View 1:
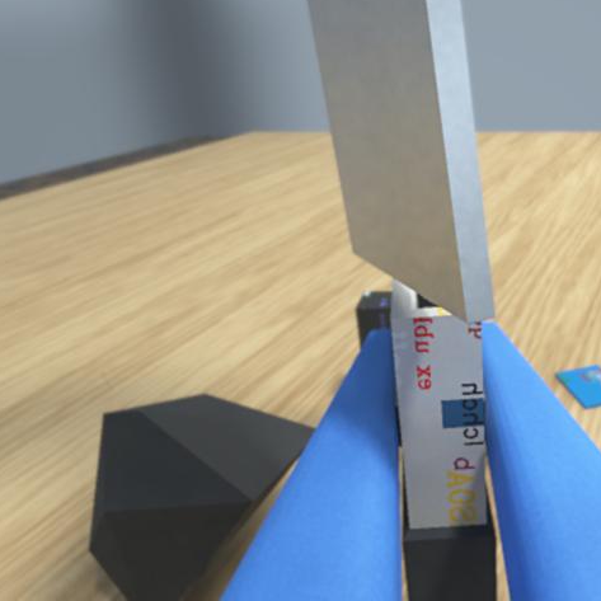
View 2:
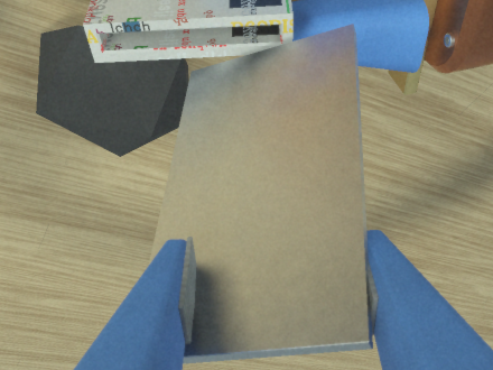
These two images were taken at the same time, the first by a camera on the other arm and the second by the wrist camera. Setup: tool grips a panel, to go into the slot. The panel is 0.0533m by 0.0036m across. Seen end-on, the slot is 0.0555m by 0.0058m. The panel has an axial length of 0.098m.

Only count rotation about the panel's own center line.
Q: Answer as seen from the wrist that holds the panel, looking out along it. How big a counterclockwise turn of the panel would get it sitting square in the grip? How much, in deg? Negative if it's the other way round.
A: -20.0

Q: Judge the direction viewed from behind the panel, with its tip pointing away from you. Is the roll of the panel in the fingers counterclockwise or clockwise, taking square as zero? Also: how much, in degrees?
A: counterclockwise, 20.0°

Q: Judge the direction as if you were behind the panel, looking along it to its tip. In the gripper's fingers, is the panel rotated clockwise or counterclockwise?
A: counterclockwise
